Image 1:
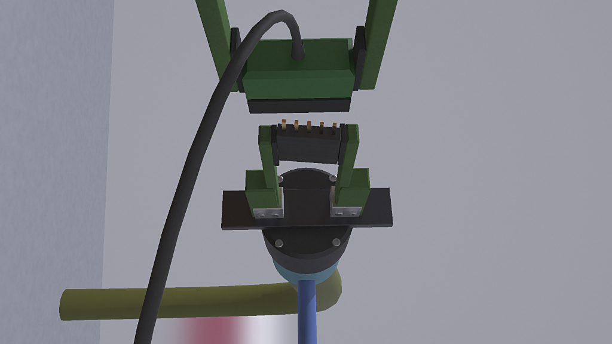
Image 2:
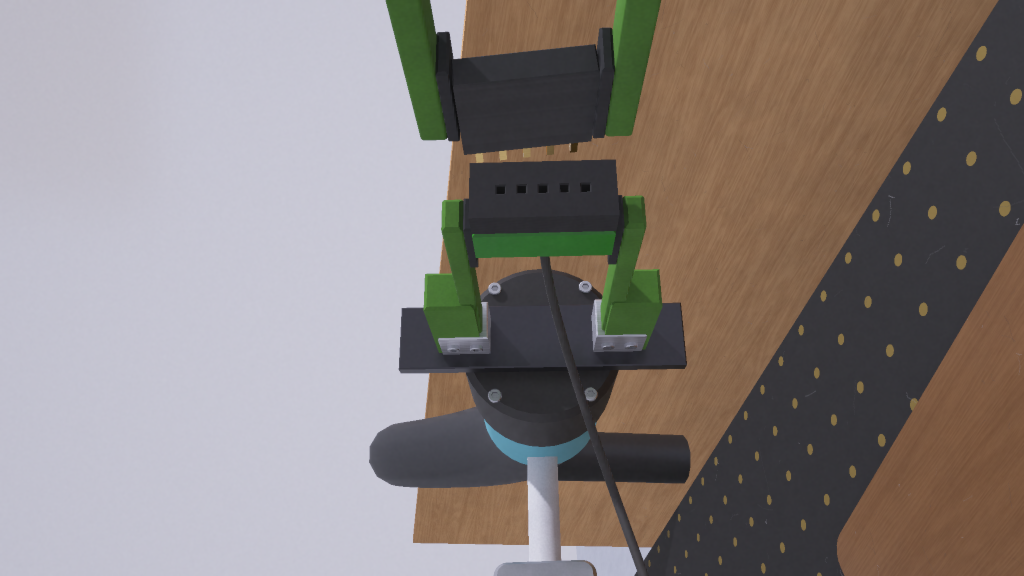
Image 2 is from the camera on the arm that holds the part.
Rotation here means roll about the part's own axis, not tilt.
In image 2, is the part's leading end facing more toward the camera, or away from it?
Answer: away
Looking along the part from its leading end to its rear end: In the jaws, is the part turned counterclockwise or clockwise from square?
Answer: clockwise
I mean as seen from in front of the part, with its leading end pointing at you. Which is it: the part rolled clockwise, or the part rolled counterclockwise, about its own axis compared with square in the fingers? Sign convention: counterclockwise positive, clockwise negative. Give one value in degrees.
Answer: -6
